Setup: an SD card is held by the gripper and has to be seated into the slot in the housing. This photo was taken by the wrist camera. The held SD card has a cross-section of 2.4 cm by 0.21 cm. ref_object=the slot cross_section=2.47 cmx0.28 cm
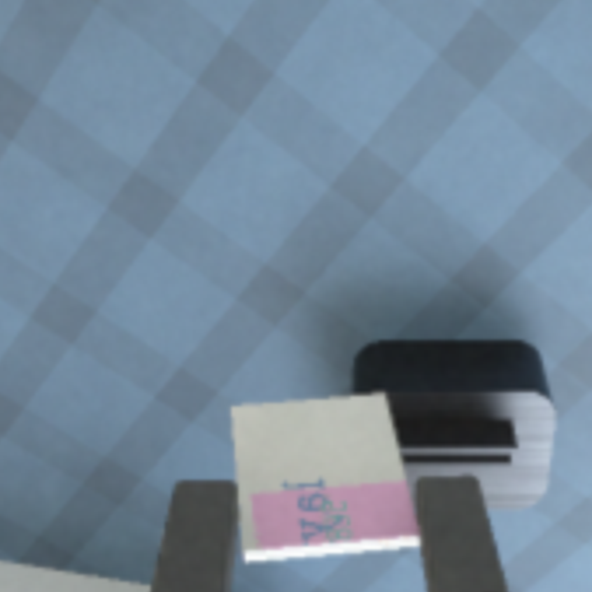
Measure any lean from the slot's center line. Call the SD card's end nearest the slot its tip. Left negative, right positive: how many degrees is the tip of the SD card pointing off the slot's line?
-8°
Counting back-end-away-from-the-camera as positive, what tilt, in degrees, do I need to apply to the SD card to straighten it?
-5 degrees
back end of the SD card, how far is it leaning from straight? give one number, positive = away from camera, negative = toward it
+5°
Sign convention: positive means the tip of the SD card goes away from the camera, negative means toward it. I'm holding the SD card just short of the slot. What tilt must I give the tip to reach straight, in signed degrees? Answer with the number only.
5
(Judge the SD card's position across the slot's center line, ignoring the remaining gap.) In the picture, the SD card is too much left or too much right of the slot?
Too much left
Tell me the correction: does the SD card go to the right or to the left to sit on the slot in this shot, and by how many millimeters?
To the right, 25.5 millimeters
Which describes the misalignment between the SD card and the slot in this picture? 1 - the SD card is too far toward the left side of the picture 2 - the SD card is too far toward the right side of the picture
1
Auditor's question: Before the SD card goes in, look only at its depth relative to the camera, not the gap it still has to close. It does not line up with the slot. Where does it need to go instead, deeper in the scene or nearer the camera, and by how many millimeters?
Deeper in the scene, 42.0 mm
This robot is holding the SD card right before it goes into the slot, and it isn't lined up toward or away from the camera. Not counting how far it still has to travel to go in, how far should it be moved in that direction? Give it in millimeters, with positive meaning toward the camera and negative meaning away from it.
-42.0 mm
